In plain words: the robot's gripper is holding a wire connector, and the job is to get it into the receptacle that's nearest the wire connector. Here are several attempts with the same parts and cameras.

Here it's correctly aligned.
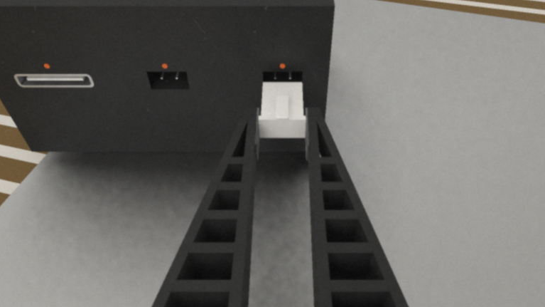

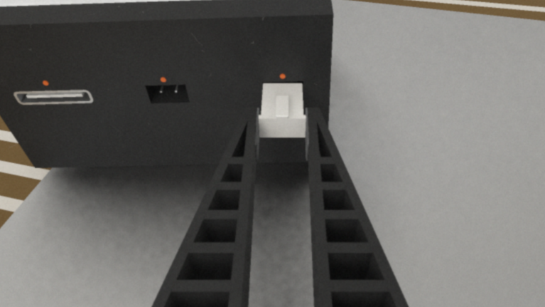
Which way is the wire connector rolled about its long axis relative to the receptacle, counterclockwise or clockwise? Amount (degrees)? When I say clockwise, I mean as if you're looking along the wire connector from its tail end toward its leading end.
Clockwise, 2 deg
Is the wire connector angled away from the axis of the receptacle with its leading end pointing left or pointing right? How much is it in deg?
0 deg
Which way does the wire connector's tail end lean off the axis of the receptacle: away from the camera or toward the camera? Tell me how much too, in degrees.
Toward, 3 deg
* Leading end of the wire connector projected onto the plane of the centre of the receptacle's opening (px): (282, 91)
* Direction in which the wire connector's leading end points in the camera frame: [0.00, -0.67, 0.74]

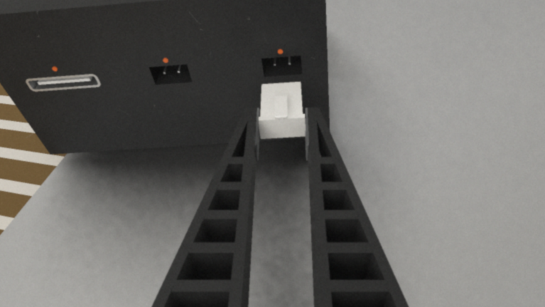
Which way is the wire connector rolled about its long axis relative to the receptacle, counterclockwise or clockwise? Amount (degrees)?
Clockwise, 1 deg
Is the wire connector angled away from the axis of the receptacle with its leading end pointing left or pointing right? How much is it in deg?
Left, 1 deg
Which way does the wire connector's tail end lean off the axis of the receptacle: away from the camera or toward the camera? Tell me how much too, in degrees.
Toward, 2 deg
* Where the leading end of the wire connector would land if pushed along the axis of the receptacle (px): (282, 74)
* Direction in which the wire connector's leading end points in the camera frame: [-0.01, -0.68, 0.73]

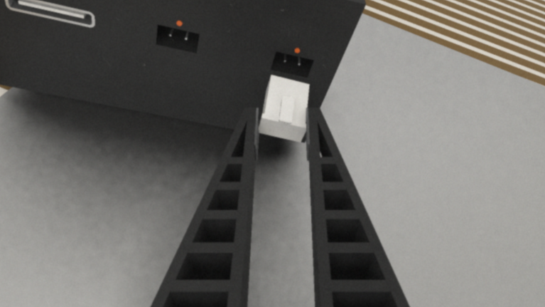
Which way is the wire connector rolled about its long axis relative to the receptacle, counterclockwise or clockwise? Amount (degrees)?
Counterclockwise, 1 deg
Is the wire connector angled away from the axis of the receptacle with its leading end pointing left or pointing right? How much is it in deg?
Right, 6 deg
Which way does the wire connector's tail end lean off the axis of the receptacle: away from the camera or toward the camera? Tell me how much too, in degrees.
Away, 8 deg
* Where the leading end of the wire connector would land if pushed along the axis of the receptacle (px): (287, 68)
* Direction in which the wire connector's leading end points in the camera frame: [0.10, -0.80, 0.60]

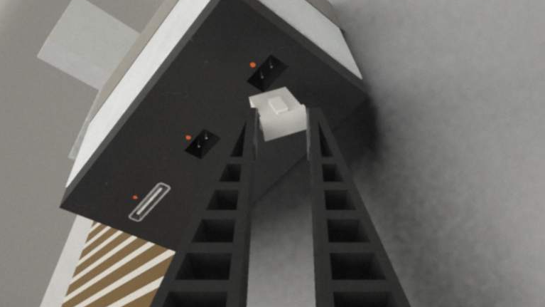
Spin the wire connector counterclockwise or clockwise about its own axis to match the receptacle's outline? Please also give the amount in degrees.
Counterclockwise, 42 deg
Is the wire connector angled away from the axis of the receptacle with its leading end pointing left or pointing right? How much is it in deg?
Left, 12 deg
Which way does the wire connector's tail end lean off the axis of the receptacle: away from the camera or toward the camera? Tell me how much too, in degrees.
Toward, 10 deg
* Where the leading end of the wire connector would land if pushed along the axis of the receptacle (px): (266, 87)
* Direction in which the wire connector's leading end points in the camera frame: [-0.30, -0.43, 0.85]

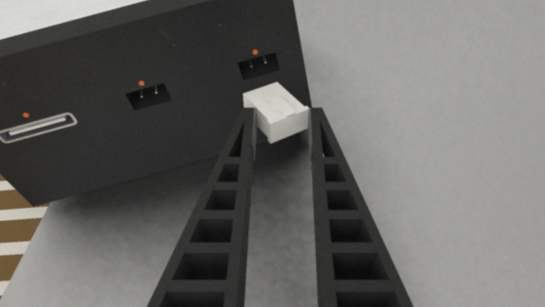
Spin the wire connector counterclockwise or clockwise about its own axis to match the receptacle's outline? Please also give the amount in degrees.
Counterclockwise, 12 deg
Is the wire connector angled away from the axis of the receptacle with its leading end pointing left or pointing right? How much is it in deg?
Left, 20 deg
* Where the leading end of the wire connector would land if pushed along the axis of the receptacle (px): (254, 76)
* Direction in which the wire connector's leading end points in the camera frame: [-0.54, -0.54, 0.64]

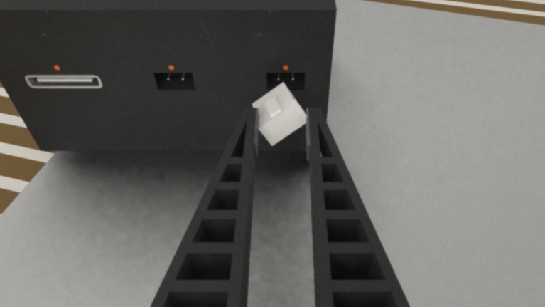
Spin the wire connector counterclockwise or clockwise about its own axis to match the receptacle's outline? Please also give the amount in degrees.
Clockwise, 31 deg
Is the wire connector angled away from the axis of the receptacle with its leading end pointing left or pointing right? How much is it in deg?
Left, 11 deg
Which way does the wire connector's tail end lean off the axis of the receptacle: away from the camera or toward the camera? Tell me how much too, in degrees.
Toward, 18 deg
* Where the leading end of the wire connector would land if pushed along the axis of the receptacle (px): (273, 83)
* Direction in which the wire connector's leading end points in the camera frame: [-0.20, -0.45, 0.87]

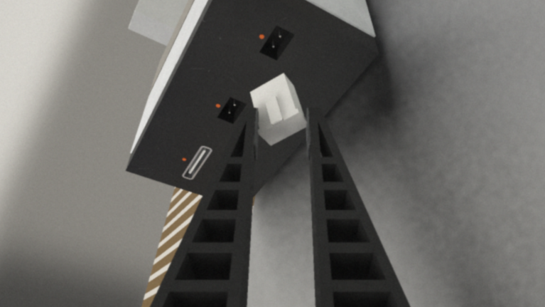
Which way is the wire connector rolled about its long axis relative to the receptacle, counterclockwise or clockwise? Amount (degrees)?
Clockwise, 31 deg
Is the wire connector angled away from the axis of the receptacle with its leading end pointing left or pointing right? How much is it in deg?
Left, 13 deg
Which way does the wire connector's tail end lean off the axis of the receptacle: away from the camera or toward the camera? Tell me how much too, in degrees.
Away, 5 deg
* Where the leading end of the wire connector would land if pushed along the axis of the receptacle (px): (272, 43)
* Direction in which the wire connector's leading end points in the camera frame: [-0.23, -0.75, 0.62]
